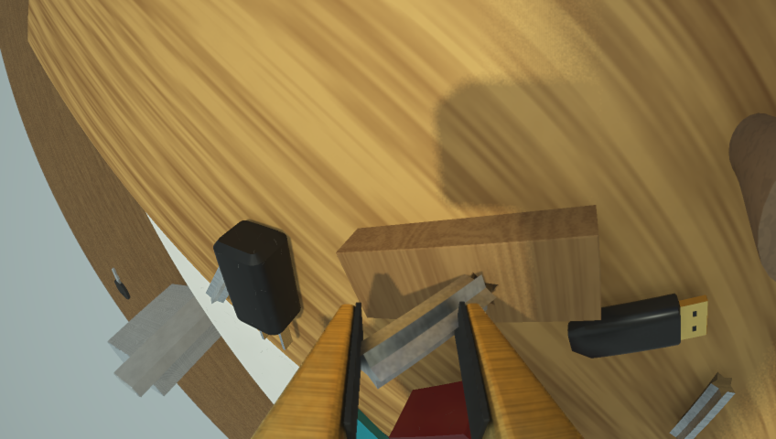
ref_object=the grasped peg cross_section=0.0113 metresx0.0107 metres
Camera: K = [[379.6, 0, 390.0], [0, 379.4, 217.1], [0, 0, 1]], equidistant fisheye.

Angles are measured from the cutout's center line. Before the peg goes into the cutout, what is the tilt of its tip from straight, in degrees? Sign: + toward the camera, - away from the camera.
+9°
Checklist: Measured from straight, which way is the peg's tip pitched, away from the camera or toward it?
The tip is pitched 9° toward the camera.
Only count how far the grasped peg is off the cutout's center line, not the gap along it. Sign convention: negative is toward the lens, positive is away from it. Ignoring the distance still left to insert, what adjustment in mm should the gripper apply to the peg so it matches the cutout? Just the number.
3
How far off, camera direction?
3 mm too close to the camera.
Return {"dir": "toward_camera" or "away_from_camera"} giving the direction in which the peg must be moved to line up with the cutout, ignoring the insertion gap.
{"dir": "away_from_camera"}
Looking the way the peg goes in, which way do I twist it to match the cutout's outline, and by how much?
Counterclockwise, 20°
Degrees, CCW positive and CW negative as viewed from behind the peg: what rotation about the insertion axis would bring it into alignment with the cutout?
20°
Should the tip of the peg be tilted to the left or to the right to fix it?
The tip should be tilted to the left.
